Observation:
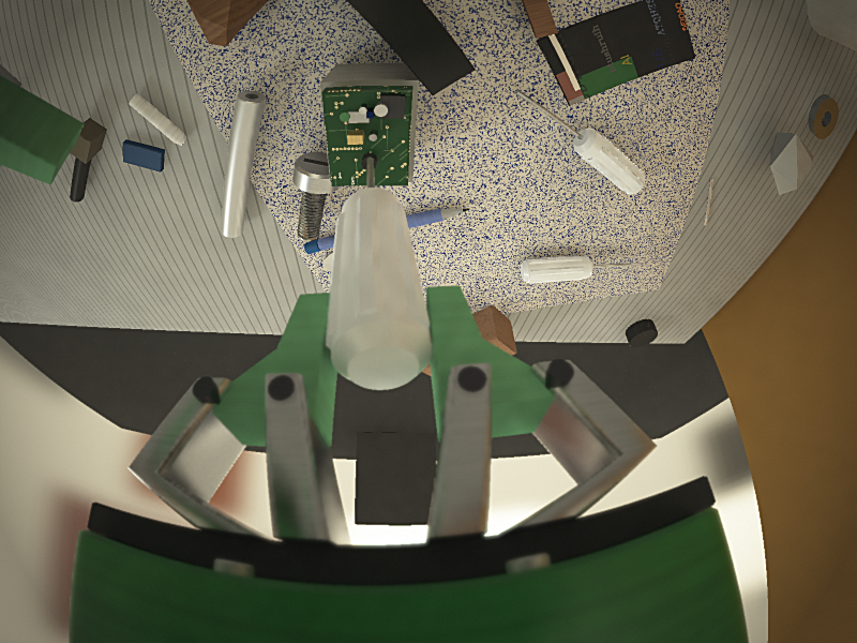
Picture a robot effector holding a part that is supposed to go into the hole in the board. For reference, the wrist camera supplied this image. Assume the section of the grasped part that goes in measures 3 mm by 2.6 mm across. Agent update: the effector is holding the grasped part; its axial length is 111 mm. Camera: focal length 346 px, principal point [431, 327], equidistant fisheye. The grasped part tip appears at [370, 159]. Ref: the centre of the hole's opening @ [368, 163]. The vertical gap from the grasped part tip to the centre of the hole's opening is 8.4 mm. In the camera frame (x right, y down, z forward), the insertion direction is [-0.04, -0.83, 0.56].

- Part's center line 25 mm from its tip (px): [370, 180]
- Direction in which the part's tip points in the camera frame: [-0.16, -0.72, 0.67]
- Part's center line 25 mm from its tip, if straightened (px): [363, 190]
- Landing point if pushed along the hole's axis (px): [371, 151]
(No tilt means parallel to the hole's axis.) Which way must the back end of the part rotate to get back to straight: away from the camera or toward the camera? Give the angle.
Away from the camera, 10°
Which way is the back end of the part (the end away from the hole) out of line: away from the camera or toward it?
Toward it
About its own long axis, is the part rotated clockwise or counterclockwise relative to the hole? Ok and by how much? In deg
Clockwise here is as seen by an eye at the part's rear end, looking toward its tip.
Unclear from this view: probably between 16 deg clockwise and 29 deg counterclockwise. A closer look or another angle would help.
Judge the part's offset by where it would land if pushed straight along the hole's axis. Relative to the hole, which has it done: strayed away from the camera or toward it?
toward
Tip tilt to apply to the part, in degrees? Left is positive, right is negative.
-4°
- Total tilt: 11 deg
